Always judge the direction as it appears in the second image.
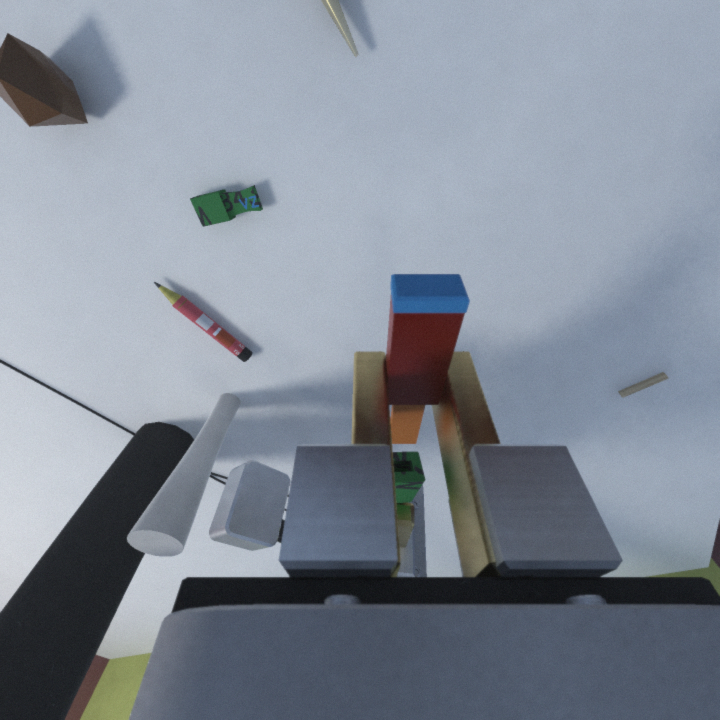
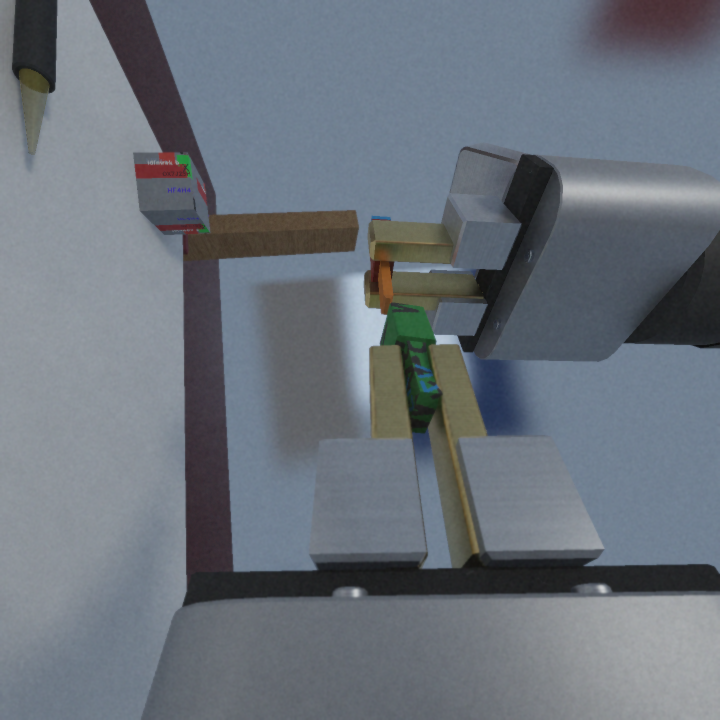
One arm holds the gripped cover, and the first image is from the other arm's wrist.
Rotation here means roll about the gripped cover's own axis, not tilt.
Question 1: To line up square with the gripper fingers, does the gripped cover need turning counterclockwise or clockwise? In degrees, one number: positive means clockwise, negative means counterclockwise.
-11.4

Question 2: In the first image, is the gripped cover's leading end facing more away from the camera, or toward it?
toward
